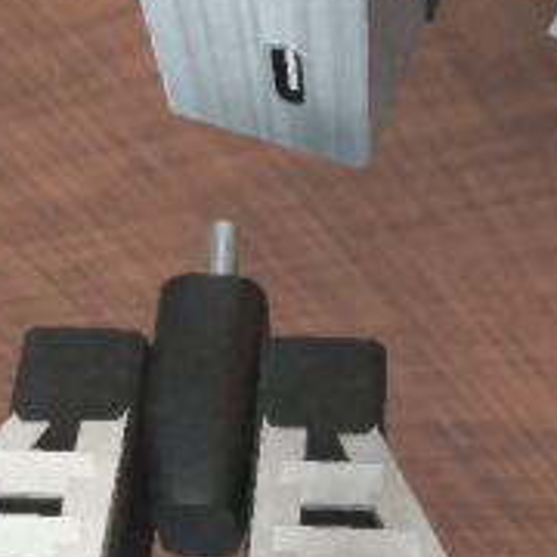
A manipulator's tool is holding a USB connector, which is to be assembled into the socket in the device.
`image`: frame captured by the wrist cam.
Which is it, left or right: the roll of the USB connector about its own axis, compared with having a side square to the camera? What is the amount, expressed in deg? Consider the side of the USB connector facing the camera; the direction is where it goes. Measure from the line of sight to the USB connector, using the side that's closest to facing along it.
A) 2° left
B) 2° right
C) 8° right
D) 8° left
D
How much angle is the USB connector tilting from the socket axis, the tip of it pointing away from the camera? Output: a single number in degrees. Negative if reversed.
14
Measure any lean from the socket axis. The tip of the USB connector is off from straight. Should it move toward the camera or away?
toward
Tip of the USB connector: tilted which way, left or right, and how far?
14° to the left
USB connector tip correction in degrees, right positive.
14
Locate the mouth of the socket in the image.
(288, 76)
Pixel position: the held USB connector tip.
(226, 248)
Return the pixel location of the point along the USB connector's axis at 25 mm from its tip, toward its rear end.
(196, 531)
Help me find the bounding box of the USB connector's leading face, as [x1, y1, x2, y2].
[208, 218, 243, 276]
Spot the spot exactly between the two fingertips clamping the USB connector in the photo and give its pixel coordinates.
(213, 381)
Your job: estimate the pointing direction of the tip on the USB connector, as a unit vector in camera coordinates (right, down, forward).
[0.04, -0.86, 0.51]
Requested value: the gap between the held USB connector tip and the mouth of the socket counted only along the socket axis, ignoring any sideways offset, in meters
0.0171 m
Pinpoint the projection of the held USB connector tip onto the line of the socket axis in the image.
(216, 244)
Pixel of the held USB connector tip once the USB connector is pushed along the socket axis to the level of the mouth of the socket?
(298, 79)
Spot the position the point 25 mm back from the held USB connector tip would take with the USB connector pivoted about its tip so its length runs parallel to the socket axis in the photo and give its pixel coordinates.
(106, 530)
